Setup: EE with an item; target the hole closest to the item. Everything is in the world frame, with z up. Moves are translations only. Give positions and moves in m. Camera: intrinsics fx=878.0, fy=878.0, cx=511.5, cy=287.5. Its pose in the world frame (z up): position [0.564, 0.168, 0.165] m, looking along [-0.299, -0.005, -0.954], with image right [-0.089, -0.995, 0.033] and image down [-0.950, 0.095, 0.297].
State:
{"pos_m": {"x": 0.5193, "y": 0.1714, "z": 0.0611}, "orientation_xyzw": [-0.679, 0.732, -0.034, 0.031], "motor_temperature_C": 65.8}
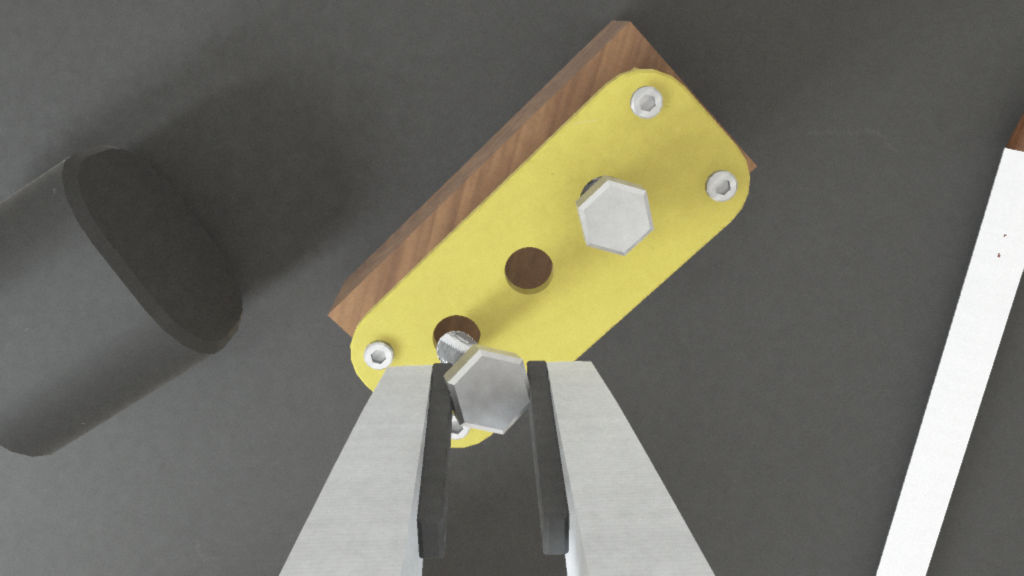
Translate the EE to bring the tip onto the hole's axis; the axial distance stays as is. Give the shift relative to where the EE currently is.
{"x": 0.0009, "y": -0.0002, "z": 0.0000}
